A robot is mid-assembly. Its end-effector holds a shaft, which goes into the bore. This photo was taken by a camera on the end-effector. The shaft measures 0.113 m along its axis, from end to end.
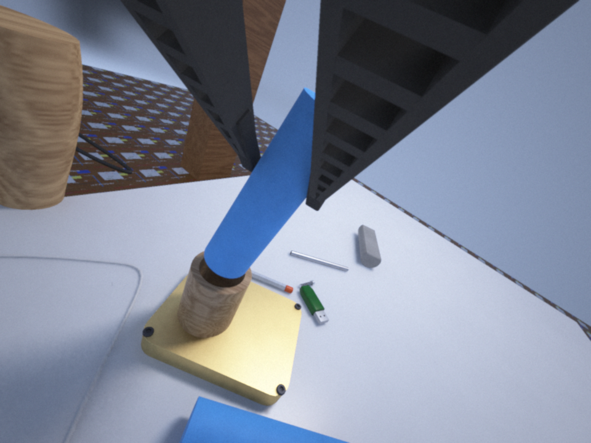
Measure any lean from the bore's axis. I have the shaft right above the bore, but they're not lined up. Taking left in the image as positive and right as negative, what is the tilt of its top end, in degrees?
-10°
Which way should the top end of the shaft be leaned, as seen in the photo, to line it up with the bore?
Left
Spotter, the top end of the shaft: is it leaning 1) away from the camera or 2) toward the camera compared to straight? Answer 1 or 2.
2
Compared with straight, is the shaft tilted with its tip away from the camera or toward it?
It's tilted with its tip away from the camera.
